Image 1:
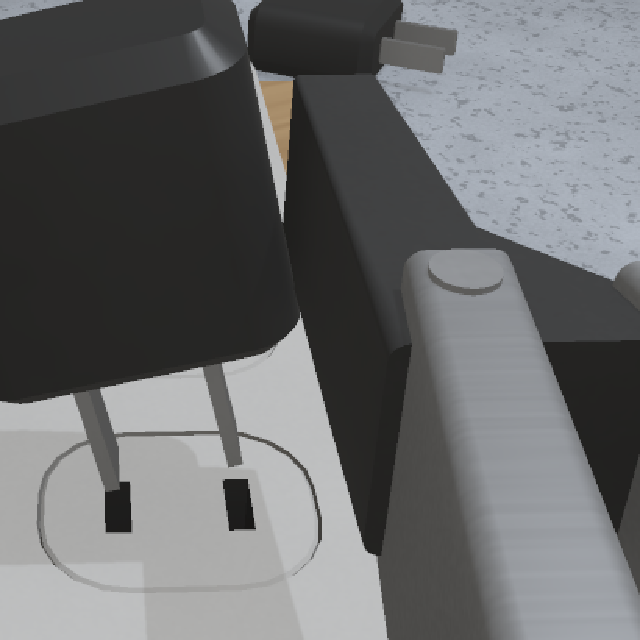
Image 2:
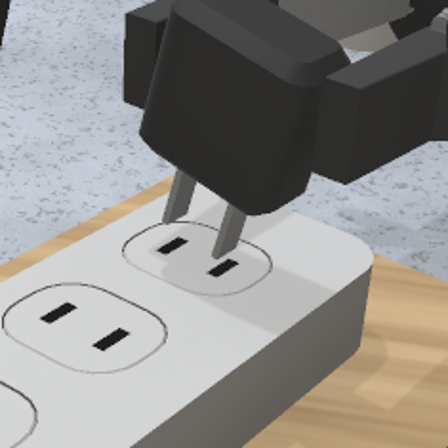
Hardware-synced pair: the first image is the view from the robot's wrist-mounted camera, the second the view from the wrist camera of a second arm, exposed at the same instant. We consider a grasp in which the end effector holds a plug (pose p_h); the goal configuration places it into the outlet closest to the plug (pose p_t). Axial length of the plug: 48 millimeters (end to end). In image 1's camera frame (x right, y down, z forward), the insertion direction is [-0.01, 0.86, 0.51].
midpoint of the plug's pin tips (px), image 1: (172, 459)
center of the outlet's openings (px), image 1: (178, 505)
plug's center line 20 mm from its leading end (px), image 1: (128, 304)
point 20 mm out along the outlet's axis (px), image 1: (183, 351)
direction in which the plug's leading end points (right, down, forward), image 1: [0.22, 0.83, 0.50]
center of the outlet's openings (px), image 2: (197, 256)
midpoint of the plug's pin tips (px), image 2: (198, 236)
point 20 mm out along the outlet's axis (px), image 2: (203, 166)
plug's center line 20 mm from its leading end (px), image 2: (224, 153)
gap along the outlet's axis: 5 mm
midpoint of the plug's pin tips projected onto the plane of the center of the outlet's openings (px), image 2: (196, 259)
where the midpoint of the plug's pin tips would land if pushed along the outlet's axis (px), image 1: (171, 498)
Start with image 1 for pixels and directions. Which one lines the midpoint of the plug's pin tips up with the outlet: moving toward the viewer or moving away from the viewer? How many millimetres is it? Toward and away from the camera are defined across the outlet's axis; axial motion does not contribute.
1 mm toward
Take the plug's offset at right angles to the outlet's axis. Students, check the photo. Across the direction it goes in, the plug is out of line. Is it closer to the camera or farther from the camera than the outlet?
Farther
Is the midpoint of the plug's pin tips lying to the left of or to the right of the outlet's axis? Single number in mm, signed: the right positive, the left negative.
-1
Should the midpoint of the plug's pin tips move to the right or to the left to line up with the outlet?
right
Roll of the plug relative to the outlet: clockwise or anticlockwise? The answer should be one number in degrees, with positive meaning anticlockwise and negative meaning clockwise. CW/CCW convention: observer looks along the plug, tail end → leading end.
0
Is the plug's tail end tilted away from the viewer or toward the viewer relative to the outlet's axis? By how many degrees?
1 degree toward
